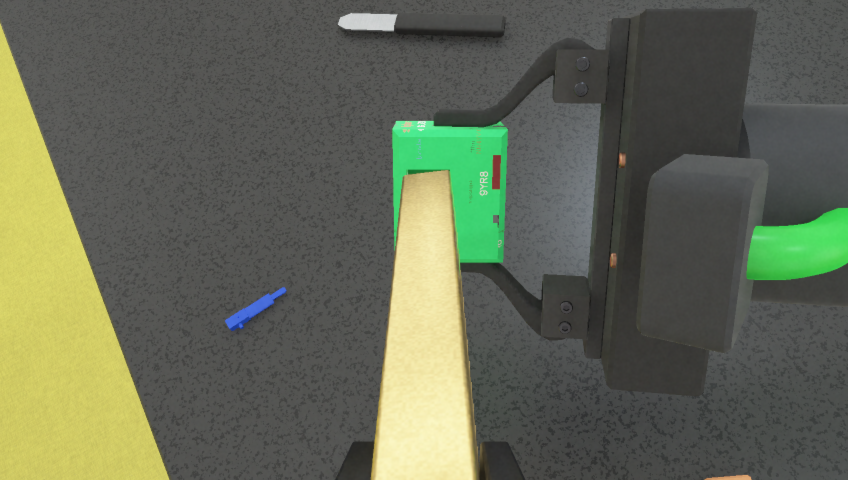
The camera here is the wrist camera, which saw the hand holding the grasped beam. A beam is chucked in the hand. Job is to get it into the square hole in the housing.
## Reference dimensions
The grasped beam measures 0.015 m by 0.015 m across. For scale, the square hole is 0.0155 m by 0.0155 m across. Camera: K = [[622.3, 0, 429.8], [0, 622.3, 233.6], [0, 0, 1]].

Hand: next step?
Swing the beam's back end 9.6° up in the image, pivoting on its tip. Turn it 7.3° clockwise, as seen from its back end. Move the beam 4 mm down in the image. Then push it straight in.
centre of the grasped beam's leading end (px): (429, 194)
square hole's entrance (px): (428, 191)
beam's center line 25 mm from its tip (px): (429, 229)
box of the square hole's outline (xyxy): [406, 169, 450, 212]
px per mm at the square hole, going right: 2.8

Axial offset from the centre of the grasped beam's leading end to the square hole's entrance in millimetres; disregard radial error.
Unclear from nearly end-on: probably 21 to 44 mm. A look from the side would help.
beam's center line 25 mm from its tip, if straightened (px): (428, 215)
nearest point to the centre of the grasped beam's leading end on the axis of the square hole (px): (427, 208)
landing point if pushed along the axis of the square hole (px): (429, 178)
